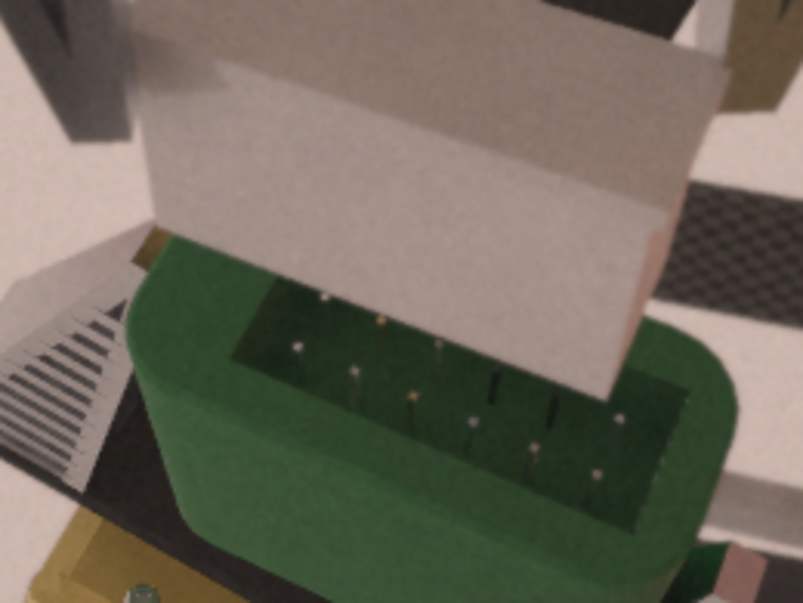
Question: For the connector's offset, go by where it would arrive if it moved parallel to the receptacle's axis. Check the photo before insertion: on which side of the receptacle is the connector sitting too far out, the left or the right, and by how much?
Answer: The left, 5.3 mm

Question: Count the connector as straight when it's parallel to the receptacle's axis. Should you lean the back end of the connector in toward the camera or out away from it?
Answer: toward

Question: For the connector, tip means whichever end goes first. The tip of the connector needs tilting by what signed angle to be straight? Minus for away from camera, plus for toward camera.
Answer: -8°

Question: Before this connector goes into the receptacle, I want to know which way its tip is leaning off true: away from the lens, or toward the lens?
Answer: Toward the lens

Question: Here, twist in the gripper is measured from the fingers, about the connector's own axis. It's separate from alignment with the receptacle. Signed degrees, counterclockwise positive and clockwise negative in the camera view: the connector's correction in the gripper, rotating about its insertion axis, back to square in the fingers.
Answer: 28°

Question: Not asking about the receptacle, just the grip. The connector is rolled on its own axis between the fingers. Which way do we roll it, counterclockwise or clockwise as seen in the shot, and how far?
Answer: Counterclockwise, 28°

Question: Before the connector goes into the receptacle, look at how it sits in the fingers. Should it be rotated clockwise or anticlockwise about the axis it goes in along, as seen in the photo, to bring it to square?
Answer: It should be rotated anticlockwise.

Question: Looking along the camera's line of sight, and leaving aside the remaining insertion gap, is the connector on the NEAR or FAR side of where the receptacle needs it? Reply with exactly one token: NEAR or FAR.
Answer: FAR

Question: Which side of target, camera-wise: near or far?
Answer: Far.

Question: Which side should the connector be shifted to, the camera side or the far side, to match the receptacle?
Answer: The camera side, 1.9 mm.
